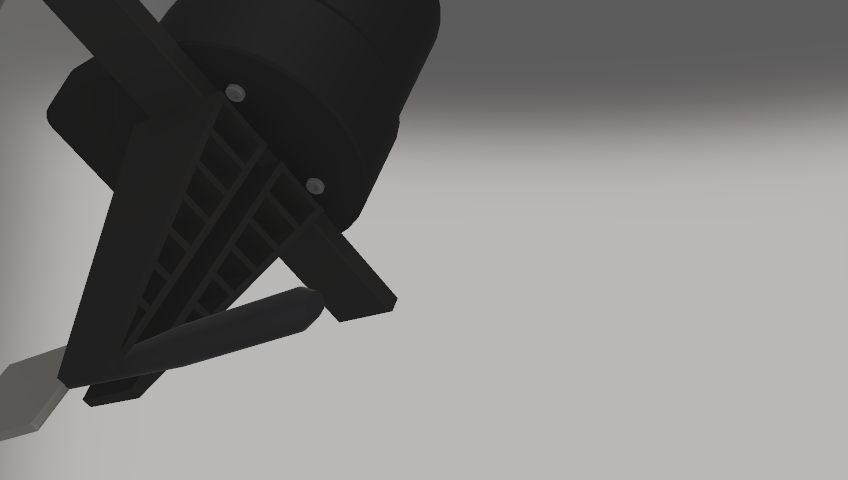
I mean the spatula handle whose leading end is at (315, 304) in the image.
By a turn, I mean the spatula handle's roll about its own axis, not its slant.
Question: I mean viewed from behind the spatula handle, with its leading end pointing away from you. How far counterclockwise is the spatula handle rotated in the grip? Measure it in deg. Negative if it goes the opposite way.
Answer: 7
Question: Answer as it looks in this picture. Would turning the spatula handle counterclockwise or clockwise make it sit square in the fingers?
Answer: counterclockwise
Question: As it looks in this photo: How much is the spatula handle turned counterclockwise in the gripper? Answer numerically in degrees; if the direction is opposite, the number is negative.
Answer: -7
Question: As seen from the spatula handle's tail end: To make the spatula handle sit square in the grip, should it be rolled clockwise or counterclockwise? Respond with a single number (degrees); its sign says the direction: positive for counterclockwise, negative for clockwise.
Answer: -7
